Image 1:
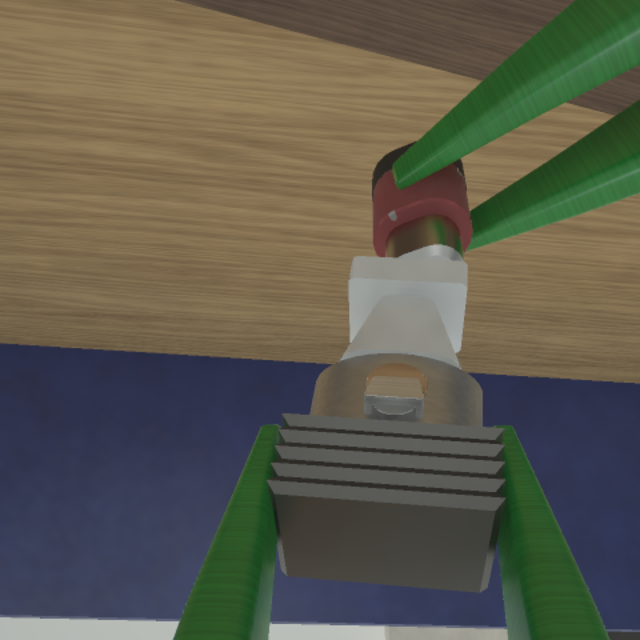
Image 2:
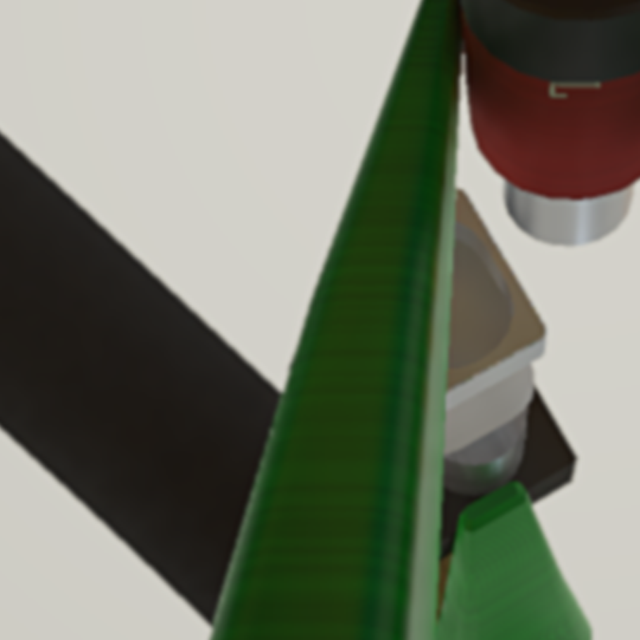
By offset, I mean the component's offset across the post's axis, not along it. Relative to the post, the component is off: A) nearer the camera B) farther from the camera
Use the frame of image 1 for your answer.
A

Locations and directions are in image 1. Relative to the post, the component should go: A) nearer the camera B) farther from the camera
B

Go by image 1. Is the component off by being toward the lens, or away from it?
Toward the lens, 16.0 mm.

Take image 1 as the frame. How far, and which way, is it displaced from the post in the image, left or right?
4.5 mm left

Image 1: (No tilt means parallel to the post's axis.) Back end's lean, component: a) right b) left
b

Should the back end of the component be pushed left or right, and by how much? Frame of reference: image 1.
Right, 5.7°

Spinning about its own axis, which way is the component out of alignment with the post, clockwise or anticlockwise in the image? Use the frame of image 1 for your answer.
It's out clockwise.

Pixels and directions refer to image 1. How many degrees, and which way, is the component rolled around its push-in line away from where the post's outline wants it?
22.6° clockwise.
